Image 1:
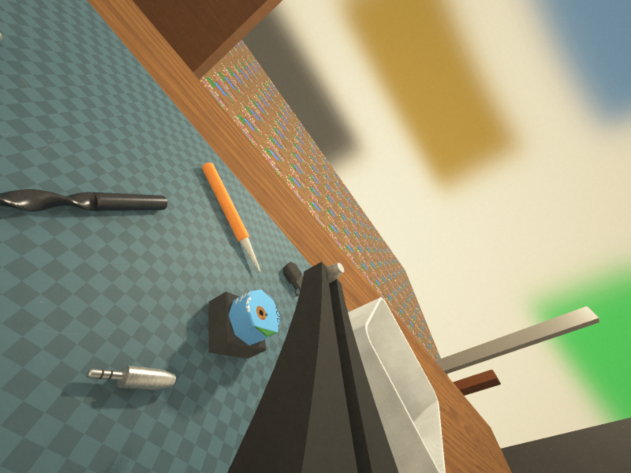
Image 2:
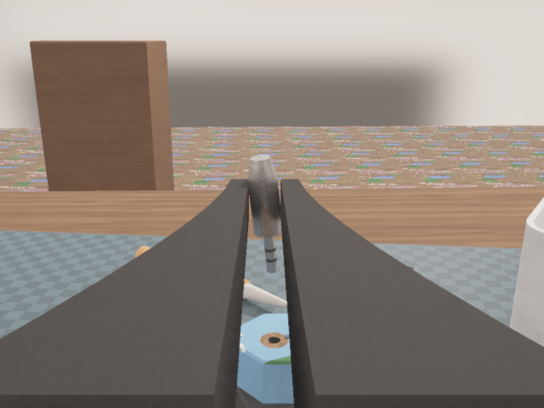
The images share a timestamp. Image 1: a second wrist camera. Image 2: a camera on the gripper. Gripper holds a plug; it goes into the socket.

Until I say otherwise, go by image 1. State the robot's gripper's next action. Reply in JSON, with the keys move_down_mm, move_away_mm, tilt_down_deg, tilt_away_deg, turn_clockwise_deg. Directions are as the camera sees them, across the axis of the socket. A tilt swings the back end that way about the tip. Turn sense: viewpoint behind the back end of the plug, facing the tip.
{"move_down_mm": 0.5, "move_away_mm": 0.4, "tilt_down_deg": 2, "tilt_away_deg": 7, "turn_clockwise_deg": 0}
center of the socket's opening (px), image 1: (261, 312)
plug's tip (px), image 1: (291, 296)
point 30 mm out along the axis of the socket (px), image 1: (299, 293)
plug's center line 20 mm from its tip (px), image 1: (316, 281)
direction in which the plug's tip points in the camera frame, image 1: [-0.75, 0.51, 0.42]
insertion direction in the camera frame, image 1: [-0.82, 0.48, 0.32]
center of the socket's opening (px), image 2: (274, 340)
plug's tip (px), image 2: (272, 271)
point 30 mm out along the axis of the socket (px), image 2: (274, 256)
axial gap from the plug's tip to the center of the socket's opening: 24.7 mm
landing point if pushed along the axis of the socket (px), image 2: (272, 340)
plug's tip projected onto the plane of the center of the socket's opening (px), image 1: (260, 312)
